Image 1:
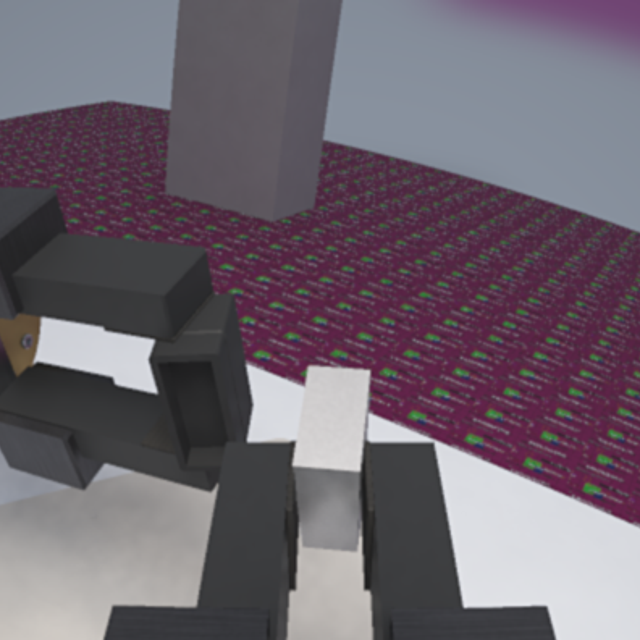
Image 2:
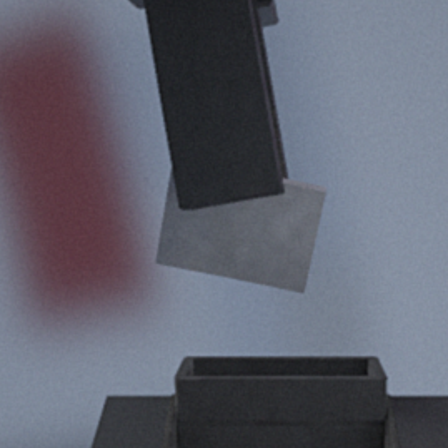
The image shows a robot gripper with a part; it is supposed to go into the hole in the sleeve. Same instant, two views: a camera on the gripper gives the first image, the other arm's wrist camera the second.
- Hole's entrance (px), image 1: (197, 417)
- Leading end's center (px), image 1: (340, 417)
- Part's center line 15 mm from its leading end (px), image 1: (332, 481)
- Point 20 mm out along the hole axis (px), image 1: (181, 481)
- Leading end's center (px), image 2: (232, 272)
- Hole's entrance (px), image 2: (280, 366)
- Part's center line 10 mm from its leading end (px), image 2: (240, 228)
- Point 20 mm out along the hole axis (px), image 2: (280, 255)
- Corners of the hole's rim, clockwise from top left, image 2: (193, 358), (368, 358), (376, 376), (185, 376)
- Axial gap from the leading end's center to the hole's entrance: 12.1 mm
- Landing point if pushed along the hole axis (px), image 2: (233, 327)
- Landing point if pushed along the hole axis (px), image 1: (342, 379)
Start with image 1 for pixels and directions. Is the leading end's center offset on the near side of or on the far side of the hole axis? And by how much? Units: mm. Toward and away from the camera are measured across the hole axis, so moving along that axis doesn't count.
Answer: 18.4 mm to the near side
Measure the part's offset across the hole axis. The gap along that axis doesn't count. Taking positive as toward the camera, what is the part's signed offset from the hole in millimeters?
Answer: +18.4 mm
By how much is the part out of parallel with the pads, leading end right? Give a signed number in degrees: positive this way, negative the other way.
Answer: 6
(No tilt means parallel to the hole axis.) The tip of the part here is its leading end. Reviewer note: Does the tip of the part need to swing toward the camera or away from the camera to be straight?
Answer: The tip needs to swing 12° away from the camera.
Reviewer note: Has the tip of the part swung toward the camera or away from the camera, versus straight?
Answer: The tip has swung 12° toward the camera.
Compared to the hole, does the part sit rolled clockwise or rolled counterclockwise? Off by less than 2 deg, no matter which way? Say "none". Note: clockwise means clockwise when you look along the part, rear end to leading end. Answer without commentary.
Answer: Clockwise
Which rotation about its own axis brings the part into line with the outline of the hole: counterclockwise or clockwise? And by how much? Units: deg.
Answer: 3 deg counterclockwise
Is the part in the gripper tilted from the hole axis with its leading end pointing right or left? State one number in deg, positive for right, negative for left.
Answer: 1
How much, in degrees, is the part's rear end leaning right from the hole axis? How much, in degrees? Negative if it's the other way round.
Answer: -1
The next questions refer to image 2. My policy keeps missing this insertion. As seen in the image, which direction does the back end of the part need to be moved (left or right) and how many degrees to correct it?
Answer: Left, 11 degrees
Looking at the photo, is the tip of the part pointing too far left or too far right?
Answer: It's pointing too far left.
